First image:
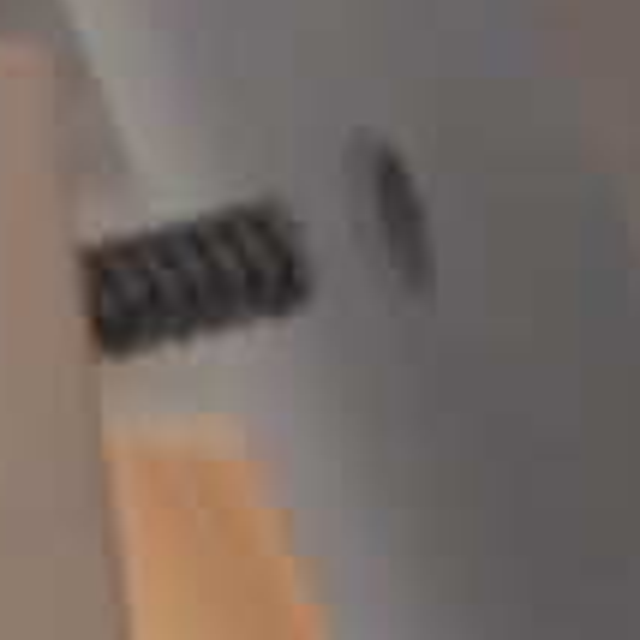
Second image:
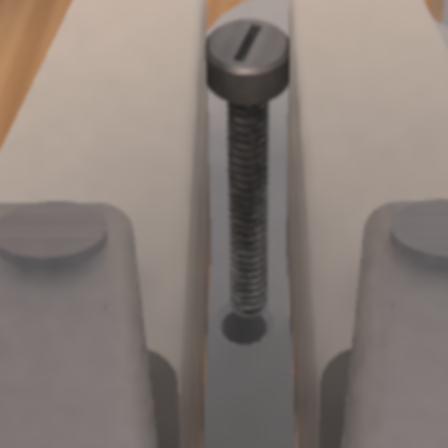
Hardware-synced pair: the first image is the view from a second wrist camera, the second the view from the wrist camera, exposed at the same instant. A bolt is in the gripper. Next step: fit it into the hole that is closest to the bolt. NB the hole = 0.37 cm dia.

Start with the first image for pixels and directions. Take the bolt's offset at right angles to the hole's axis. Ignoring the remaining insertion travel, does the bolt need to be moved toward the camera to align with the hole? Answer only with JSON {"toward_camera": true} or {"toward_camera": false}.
{"toward_camera": false}
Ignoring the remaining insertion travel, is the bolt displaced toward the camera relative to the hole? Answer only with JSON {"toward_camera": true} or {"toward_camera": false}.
{"toward_camera": true}
